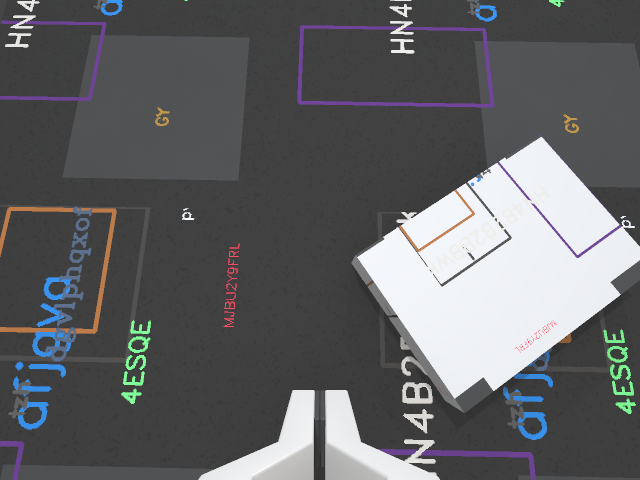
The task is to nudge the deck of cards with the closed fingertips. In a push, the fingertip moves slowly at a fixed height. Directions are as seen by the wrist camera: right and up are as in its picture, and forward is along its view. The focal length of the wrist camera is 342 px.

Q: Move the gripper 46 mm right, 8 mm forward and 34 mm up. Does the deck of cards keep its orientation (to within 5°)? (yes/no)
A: yes
